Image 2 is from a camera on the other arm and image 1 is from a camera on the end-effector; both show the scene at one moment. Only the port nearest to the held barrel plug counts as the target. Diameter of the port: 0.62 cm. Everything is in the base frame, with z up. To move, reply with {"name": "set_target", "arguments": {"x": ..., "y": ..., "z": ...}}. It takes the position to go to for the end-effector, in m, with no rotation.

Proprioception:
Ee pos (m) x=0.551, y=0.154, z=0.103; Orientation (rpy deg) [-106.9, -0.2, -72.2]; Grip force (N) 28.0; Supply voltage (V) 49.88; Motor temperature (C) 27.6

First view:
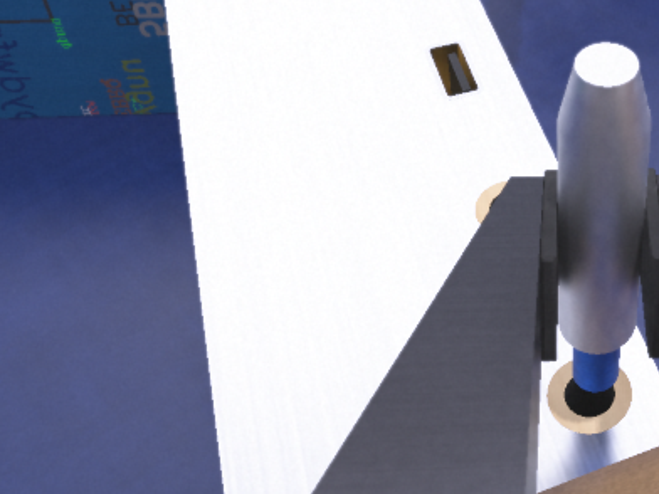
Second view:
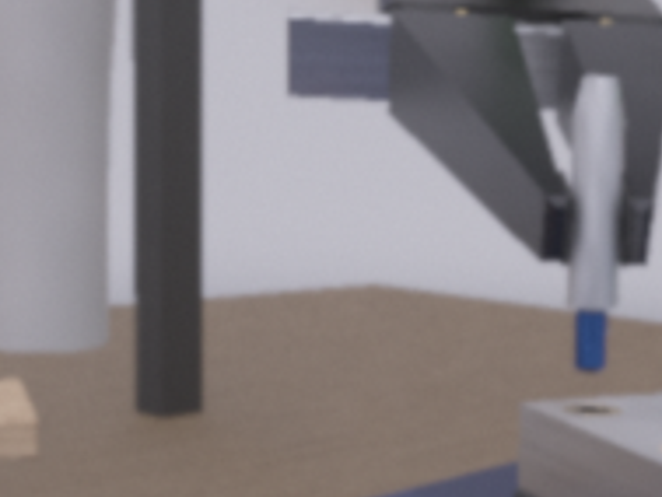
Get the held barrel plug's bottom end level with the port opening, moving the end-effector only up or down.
{"name": "set_target", "arguments": {"x": 0.551, "y": 0.154, "z": 0.096}}

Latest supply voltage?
49.88 V

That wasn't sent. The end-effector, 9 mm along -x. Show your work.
Now at x=0.551, y=0.154, z=0.103
Move by x=-0.009, y=0.000, z=0.000
x: 0.551 - 0.009 = 0.542
y: 0.154 + 0.000 = 0.154
z: 0.103 + 0.000 = 0.103
Answer: {"name": "set_target", "arguments": {"x": 0.542, "y": 0.154, "z": 0.103}}
